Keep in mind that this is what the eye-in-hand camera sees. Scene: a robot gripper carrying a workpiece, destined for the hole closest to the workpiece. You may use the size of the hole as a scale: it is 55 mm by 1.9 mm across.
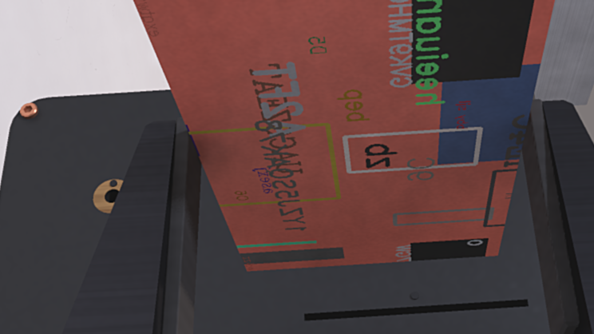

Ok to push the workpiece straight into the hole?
Not yet. Move the workpiece 10.1 mm to the right. Then push it straight in.
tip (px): [372, 261]
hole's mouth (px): [416, 310]
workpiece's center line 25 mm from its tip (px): [367, 207]
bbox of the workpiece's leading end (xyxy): [253, 252, 491, 271]
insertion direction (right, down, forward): [0.02, 0.46, 0.89]
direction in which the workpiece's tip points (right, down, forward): [0.04, 0.45, 0.89]
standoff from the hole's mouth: 28.4 mm
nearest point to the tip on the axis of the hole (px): [419, 260]
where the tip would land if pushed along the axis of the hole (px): [375, 310]
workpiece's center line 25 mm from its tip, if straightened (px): [368, 206]
